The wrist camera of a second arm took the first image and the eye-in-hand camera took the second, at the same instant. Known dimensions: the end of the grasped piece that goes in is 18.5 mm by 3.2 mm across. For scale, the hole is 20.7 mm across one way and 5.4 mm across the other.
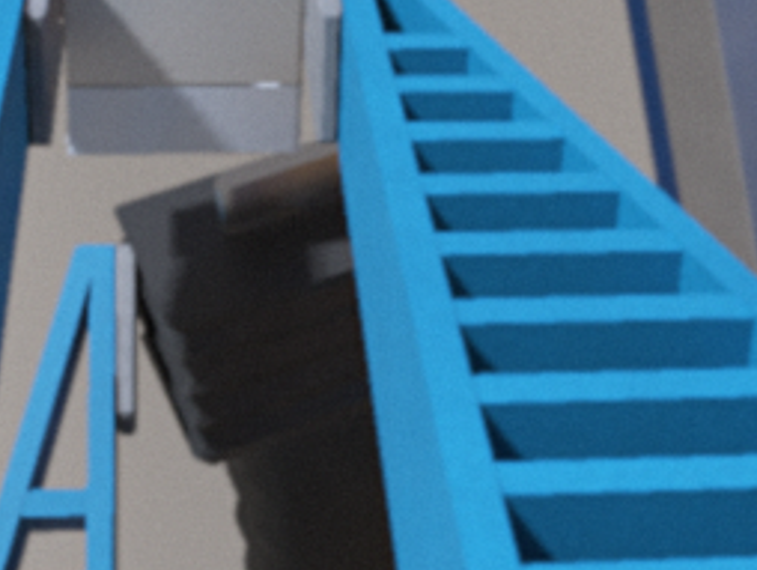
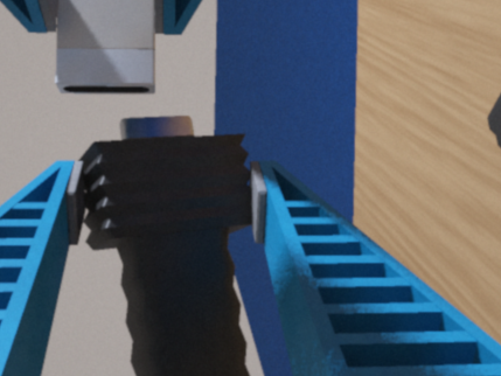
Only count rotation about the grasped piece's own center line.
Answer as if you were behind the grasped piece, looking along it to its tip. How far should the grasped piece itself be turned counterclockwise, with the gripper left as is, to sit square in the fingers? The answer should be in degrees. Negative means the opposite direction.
17.8
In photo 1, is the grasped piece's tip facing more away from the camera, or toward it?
toward
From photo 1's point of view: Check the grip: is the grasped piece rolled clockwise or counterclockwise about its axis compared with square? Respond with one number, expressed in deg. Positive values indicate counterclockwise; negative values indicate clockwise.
17.8
